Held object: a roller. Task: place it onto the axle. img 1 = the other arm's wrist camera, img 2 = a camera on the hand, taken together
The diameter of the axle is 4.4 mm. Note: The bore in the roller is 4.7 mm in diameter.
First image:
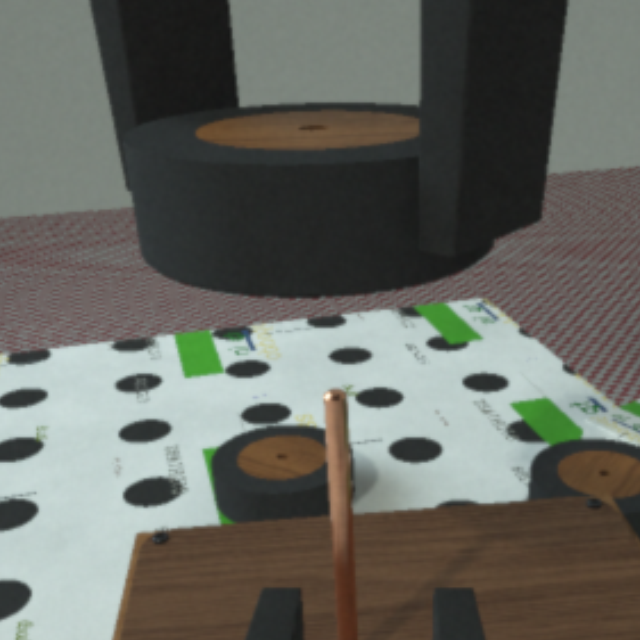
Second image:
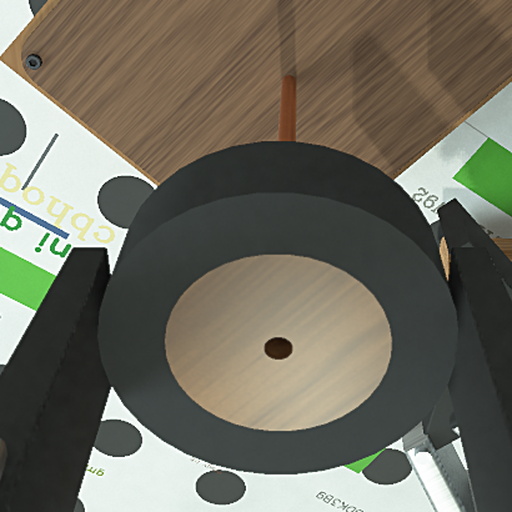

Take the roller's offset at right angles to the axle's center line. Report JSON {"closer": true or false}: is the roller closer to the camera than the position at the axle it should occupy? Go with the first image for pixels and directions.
{"closer": true}
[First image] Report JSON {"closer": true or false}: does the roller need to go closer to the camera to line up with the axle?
{"closer": false}
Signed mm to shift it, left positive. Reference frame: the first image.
-1.2 mm
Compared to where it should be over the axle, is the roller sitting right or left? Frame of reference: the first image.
left
